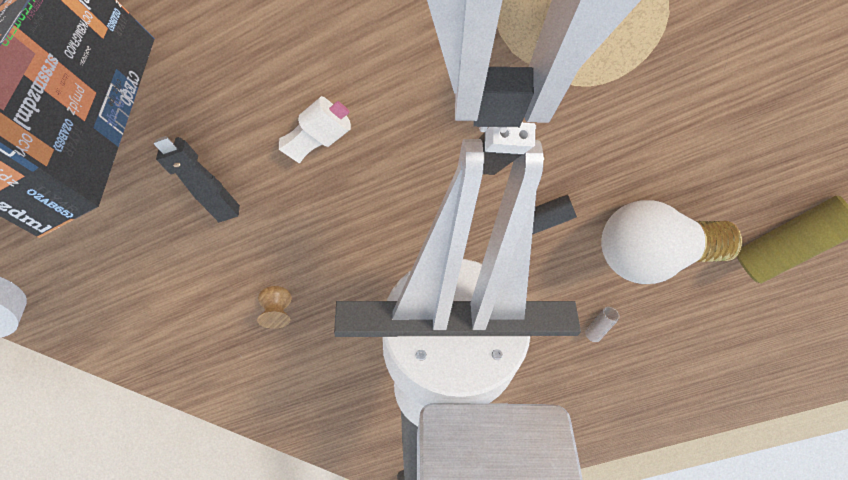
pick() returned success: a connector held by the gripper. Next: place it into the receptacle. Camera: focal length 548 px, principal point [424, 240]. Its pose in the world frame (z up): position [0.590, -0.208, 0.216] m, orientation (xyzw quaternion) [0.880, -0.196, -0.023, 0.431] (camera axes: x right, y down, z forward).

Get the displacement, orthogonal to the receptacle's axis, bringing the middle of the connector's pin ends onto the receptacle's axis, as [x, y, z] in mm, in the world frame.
[5.3, -3.2, 0.8]

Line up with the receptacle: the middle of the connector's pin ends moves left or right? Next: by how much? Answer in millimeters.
right, 6 mm

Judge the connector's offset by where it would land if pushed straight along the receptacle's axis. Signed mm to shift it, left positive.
-6 mm

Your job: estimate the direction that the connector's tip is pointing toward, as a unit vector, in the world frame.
[-0.26, -0.85, -0.47]

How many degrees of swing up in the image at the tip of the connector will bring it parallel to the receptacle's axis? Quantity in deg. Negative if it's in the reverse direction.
7

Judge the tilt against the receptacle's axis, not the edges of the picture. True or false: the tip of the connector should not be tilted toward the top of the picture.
False

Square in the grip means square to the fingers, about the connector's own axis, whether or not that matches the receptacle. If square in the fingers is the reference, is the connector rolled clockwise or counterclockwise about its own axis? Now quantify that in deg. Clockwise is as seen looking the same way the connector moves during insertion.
0 degrees

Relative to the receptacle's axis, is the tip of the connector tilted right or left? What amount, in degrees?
right, 8 degrees

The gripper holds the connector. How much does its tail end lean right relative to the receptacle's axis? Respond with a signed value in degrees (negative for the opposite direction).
-8

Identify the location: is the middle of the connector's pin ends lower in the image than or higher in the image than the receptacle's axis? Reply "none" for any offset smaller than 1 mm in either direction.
none

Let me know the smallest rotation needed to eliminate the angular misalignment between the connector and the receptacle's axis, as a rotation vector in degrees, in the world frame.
[9, 1, -6]

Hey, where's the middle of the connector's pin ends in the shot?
[492, 128]

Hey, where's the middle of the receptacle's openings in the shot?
[514, 133]

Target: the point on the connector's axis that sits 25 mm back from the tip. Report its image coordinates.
[506, 82]

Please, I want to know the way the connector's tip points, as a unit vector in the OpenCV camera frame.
[0.01, 0.19, 0.98]

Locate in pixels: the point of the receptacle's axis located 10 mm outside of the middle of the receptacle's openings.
[526, 122]

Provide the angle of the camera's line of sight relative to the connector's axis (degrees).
23 degrees

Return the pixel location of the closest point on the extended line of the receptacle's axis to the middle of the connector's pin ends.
[516, 131]

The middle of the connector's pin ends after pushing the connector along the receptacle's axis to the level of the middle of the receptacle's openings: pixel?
[491, 130]

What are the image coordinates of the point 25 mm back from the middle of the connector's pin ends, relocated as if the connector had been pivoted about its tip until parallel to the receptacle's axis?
[523, 96]
